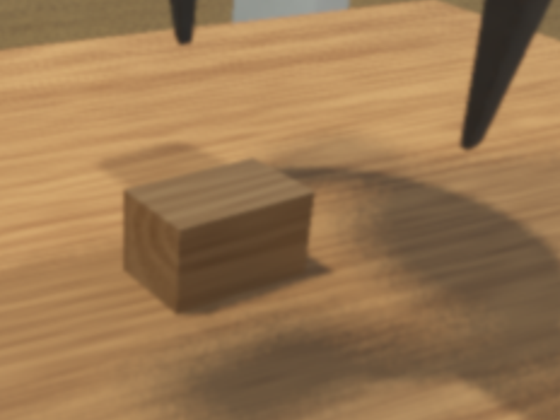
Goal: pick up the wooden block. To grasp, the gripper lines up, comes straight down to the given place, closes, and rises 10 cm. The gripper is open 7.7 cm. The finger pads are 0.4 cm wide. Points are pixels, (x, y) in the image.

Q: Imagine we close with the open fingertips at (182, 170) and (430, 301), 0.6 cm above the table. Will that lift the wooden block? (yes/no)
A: no
